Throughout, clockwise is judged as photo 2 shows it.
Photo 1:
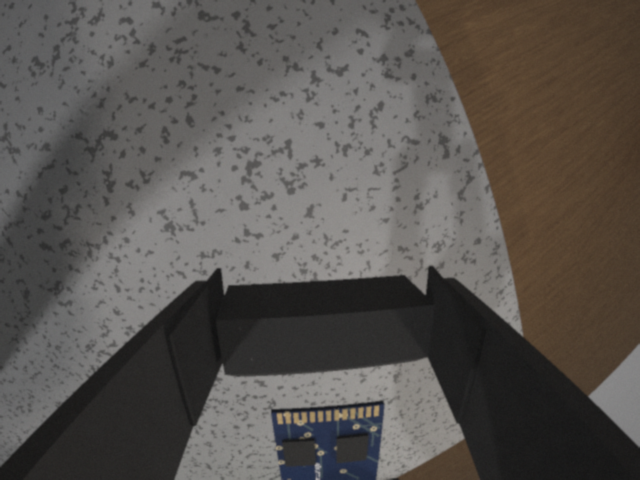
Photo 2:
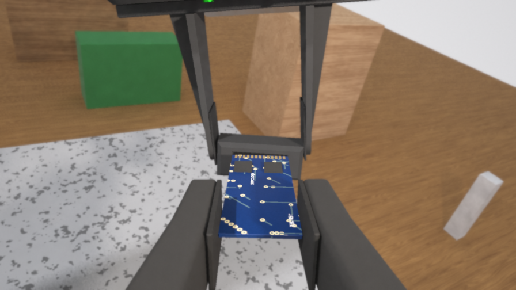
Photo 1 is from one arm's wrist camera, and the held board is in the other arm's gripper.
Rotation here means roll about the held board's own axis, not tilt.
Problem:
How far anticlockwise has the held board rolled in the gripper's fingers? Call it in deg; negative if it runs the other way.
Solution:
-1
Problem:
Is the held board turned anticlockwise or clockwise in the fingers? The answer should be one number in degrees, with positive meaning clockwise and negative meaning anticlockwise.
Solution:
1
